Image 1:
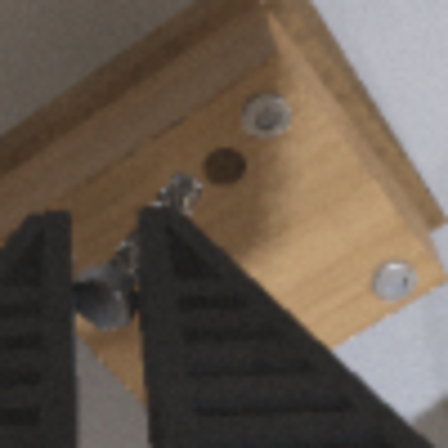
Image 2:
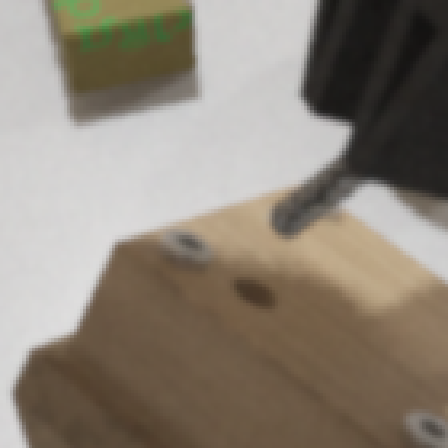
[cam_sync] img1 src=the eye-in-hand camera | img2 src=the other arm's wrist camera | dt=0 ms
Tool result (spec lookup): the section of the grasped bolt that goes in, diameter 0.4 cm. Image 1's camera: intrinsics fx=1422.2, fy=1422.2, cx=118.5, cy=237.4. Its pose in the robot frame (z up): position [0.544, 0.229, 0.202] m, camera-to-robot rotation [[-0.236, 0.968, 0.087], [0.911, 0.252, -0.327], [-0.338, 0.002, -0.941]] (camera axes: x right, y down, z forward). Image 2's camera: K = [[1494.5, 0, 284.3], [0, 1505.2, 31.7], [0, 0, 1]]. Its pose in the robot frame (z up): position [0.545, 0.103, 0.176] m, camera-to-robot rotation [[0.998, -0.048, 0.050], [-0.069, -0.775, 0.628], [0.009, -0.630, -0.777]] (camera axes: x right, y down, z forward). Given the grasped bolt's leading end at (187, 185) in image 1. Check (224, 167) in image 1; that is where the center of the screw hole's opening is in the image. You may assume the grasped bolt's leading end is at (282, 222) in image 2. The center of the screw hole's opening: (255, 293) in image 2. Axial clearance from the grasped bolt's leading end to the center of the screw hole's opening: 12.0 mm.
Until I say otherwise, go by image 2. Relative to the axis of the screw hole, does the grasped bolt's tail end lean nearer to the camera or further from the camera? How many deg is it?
21 degrees nearer

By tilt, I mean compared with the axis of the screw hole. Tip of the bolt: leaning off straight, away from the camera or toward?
Away

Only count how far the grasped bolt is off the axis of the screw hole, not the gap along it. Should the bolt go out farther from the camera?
Yes

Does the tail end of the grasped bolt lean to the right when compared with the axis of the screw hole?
Yes
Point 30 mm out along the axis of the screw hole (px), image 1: (253, 308)
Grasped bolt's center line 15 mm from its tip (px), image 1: (130, 262)
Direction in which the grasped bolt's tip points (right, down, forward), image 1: [0.43, -0.57, 0.70]
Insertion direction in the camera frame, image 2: [-0.41, 0.86, 0.30]
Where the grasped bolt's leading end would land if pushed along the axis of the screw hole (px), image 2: (234, 319)
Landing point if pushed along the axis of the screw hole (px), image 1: (179, 135)

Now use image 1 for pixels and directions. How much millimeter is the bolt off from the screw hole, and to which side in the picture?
5 mm to the left

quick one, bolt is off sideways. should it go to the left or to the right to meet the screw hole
to the right
